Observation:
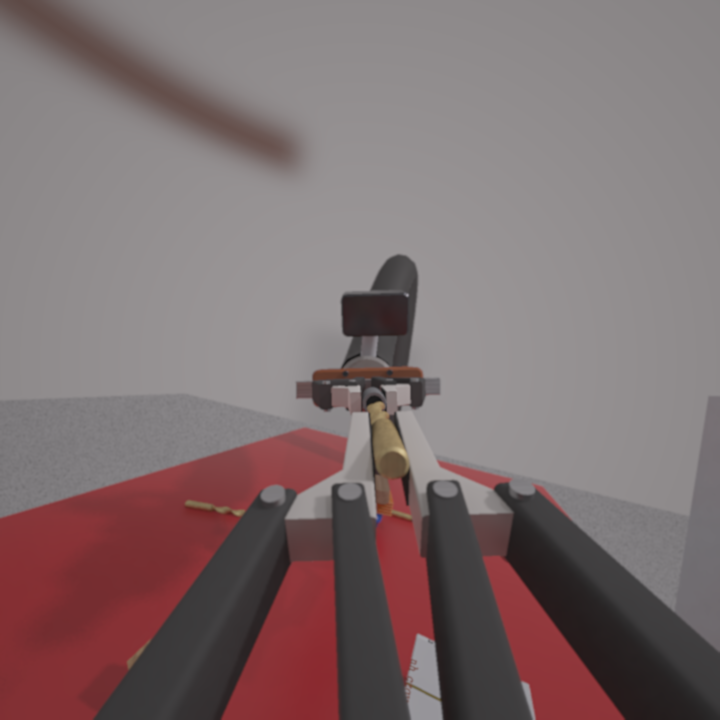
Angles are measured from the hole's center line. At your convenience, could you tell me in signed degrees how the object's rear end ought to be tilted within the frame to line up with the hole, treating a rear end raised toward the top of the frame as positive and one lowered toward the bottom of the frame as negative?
+3°
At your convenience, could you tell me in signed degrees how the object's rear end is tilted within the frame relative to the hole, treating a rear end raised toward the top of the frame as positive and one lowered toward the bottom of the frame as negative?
-3°
